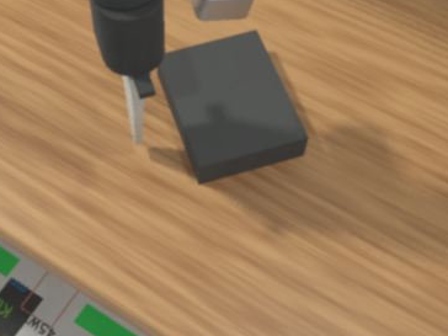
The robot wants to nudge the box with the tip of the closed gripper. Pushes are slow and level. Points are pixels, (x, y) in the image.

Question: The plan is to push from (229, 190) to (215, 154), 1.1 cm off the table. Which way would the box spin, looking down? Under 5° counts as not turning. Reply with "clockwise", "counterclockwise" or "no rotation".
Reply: clockwise
